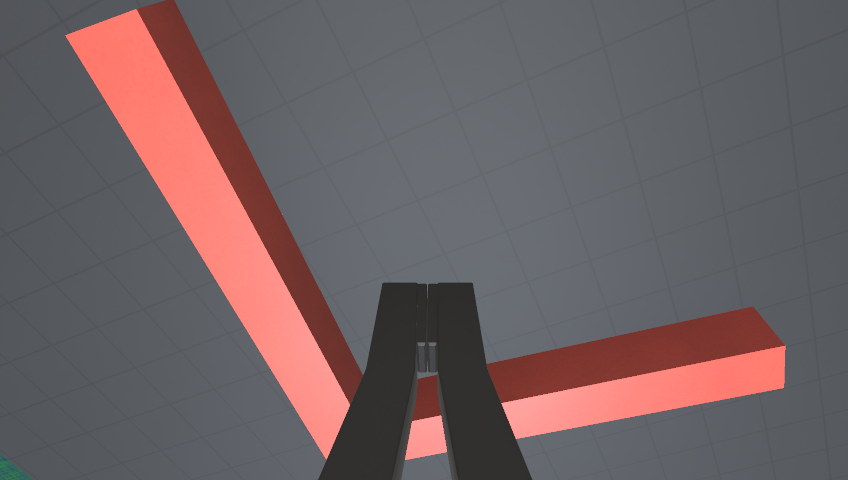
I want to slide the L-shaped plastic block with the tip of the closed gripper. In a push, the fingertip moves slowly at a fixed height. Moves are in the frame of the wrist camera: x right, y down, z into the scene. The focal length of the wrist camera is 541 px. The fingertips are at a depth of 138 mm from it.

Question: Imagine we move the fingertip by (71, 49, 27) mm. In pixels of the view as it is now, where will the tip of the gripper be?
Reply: (658, 447)

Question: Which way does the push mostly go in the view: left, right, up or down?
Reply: right

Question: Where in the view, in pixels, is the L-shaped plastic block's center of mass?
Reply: (411, 333)

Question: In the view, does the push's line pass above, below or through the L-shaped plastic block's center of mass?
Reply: Above it

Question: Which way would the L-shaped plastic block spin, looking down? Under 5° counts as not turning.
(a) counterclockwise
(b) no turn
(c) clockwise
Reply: c
